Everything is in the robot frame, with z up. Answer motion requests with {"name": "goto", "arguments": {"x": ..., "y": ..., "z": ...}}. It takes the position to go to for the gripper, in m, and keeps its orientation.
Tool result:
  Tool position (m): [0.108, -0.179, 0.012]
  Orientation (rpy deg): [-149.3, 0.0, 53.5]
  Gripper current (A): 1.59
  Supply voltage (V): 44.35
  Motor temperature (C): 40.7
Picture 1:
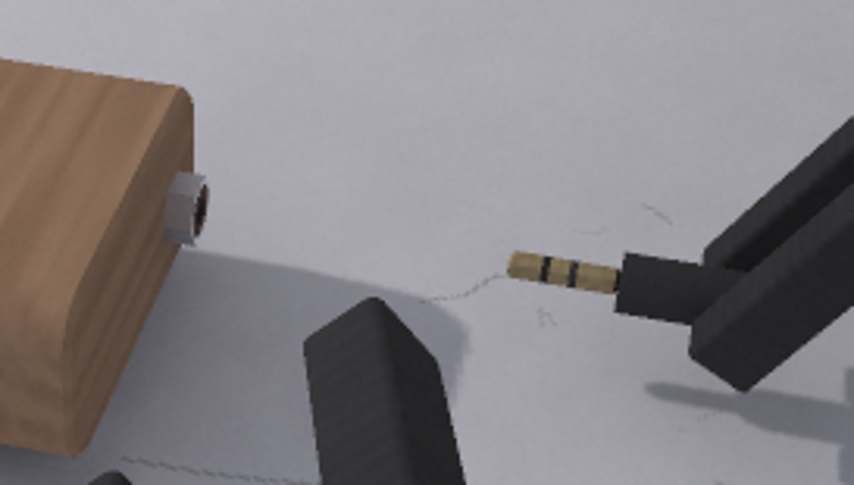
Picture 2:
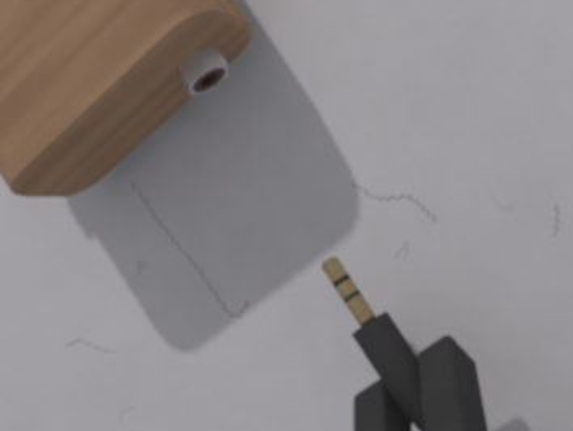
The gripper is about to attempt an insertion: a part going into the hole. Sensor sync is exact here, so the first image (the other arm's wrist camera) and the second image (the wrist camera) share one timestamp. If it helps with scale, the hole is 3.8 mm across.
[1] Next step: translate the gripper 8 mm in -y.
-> {"name": "goto", "arguments": {"x": 0.108, "y": -0.187, "z": 0.012}}
